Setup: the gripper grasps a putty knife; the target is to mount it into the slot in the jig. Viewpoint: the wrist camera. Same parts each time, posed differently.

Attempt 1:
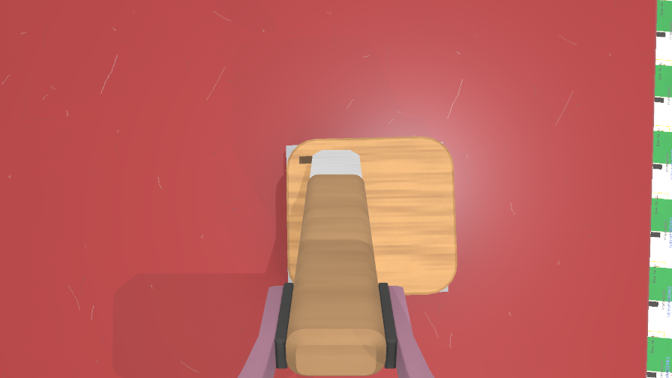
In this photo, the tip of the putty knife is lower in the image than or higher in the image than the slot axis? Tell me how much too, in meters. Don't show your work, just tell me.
higher, 0.0022 m

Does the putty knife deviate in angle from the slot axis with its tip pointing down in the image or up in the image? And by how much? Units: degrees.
up, 27 degrees
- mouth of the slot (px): (321, 159)
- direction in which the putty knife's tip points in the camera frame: [0.00, -0.39, 0.92]

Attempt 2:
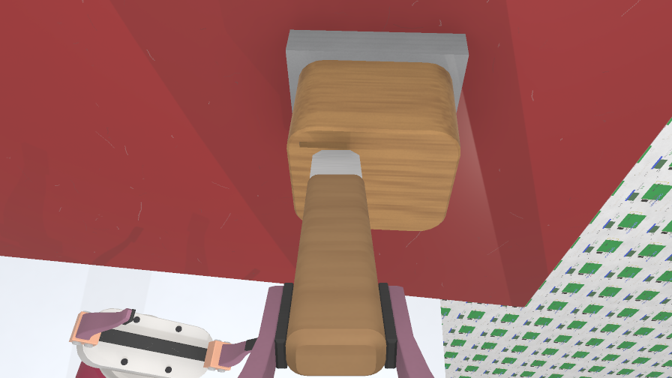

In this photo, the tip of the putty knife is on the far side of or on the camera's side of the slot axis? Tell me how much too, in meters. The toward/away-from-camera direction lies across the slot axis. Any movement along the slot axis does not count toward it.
far side, 0.0017 m

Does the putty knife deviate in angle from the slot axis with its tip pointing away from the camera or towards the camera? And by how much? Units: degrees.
away, 27 degrees
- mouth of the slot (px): (322, 145)
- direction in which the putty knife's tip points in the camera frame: [0.00, -0.39, 0.92]

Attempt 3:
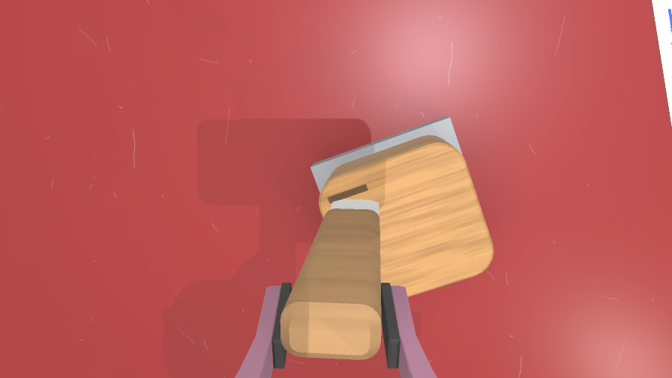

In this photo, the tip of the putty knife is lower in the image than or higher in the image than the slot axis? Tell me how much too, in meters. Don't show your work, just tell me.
higher, 0.0019 m

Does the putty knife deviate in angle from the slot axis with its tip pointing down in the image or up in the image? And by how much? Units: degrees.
0 degrees
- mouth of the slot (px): (347, 193)
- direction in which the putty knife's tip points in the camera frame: [0.08, -0.18, 0.98]

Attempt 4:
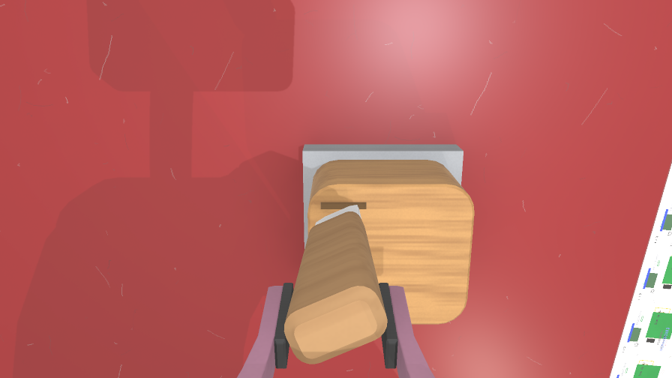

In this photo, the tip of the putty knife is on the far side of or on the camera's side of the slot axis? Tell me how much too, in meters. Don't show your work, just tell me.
far side, 0.0024 m

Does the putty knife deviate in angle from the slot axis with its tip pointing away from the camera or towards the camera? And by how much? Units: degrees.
away, 9 degrees
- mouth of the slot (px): (343, 205)
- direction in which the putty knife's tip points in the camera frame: [0.01, -0.13, 0.99]

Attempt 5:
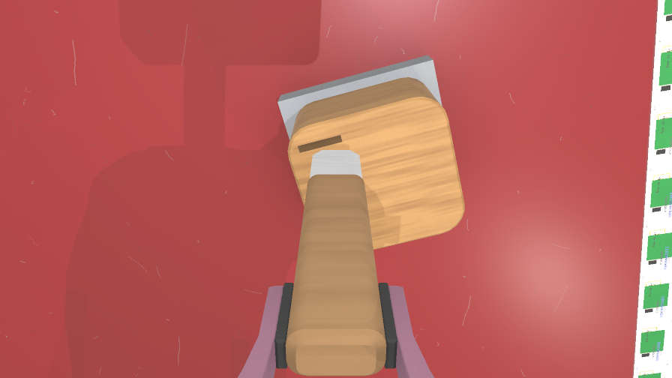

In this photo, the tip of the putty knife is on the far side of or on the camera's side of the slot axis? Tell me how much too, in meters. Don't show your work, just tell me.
camera's side, 0.0017 m

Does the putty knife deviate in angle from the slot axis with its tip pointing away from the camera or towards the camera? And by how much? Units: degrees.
0 degrees
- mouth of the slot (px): (319, 144)
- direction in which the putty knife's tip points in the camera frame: [0.00, -0.39, 0.92]

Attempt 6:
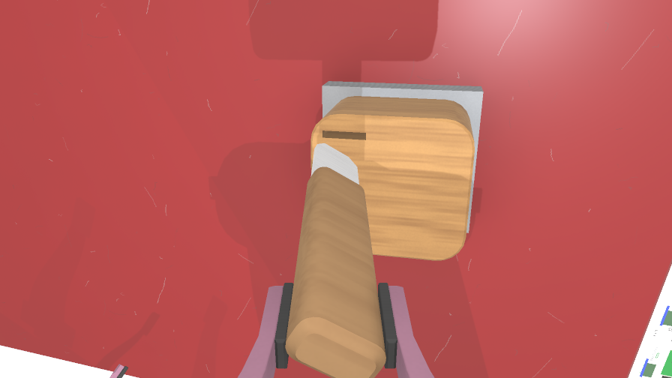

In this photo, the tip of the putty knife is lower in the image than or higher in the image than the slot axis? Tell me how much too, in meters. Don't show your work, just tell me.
lower, 0.0021 m

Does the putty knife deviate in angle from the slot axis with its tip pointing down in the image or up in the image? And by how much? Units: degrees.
up, 2 degrees
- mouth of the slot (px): (344, 135)
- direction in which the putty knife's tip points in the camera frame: [0.00, -0.39, 0.92]
